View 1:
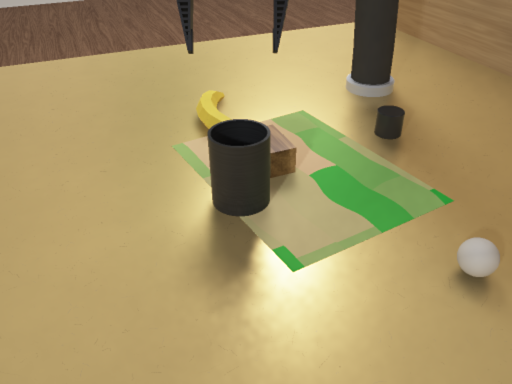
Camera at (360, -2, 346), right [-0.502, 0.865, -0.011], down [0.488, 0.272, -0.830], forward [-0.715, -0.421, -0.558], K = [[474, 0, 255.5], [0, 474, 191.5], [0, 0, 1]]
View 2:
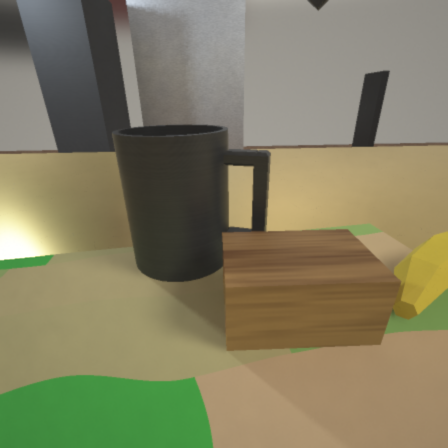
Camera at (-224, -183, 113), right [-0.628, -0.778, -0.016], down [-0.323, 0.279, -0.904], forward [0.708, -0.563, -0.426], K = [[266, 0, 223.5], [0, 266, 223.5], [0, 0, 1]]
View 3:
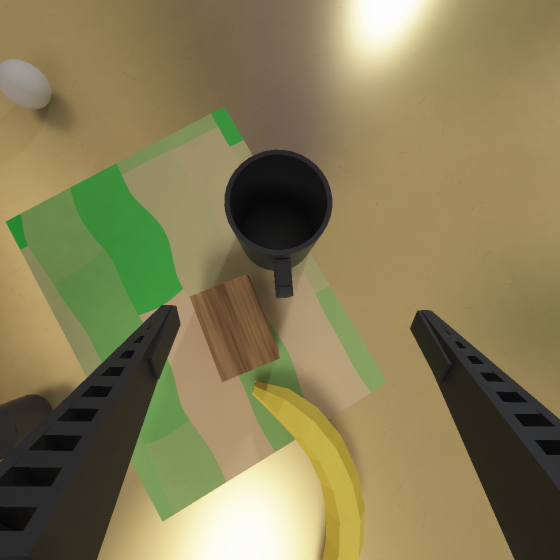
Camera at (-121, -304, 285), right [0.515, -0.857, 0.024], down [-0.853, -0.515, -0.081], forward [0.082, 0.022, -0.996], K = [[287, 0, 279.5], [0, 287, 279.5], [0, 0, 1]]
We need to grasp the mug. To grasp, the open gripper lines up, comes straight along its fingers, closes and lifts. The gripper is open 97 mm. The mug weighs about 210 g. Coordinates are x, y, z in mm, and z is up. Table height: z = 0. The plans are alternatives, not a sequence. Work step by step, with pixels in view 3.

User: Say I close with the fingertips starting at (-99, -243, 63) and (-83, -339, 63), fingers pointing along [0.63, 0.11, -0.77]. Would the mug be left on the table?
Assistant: Open fingertips: (220, 239) and (336, 284)
Their height above the table: 63 mm
Way in: clear.
The fingers overlap it by 29 mm from their tips.
Width at the pads: 47 mm
Once gripped, the pads press on it head-on.
Weight: about 210 g
Center of mass: (277, 230)
The pads can hold that.
Answer: No.

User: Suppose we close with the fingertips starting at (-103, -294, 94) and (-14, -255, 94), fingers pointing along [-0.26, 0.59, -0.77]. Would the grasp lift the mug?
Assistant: Open fingertips: (273, 273) and (291, 136)
Their height above the table: 94 mm
Way in: clear.
The fingers overlap it by 5 mm from their tips.
Width at the pads: 72 mm
Once gripped, the pads press on it head-on.
Weight: about 210 g
Center of mass: (277, 230)
The pads can hold that.
Answer: Yes

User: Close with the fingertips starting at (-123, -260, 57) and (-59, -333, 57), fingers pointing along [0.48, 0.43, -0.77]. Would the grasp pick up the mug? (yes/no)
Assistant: Open fingertips: (224, 277) and (343, 255)
Their height above the table: 57 mm
Way in: clear.
The fingers overlap it by 34 mm from their tips.
Width at the pads: 12 mm
Once gripped, the pads press on it head-on.
Weight: about 210 g
Center of mass: (277, 230)
The pads can hold that.
Answer: yes

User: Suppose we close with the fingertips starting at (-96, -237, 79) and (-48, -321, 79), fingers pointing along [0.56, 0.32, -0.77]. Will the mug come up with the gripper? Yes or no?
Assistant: Open fingertips: (212, 227) and (344, 230)
Their height above the table: 79 mm
Way in: clear.
The fingers overlap it by 25 mm from their tips.
Width at the pads: 69 mm
Once gripped, the pads press on it about 20° from head-on.
Weight: about 210 g
Center of mass: (277, 230)
The pads can hold that.
Answer: Yes
